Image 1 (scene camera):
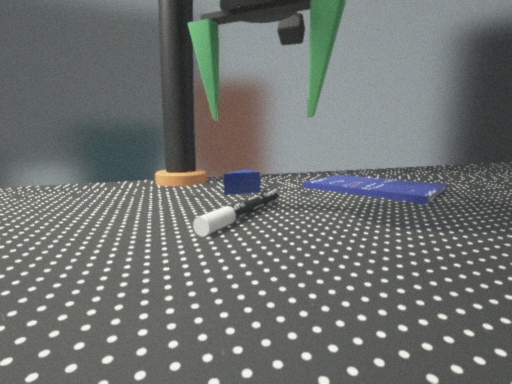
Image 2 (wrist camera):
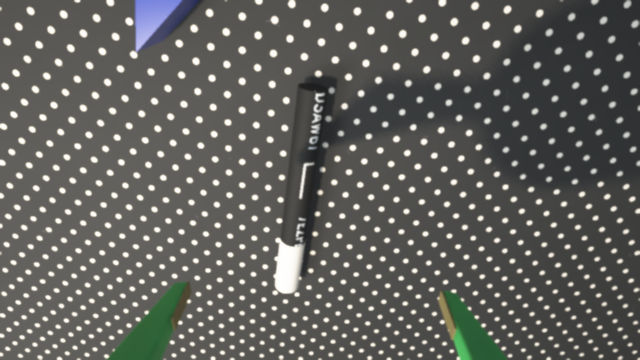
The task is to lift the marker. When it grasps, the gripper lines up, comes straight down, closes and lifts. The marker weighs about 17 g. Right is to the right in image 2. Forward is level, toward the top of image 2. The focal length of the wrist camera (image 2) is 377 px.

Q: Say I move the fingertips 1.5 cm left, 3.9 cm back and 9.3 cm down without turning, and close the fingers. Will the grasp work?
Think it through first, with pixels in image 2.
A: Open fingertips: (223, 226) and (369, 231)
Their height above the table: 0.5 cm
Way in: clear.
The fingers overlap it by 1.1 cm from their tips.
Width at the pads: 1.5 cm
Once gripped, the pads press on it about 5° from head-on.
Weight: about 17 g
Center of mass: (298, 200), 2.4 cm horizontally from the middle of where it's gripped
The pads can hold that.
Answer: Yes
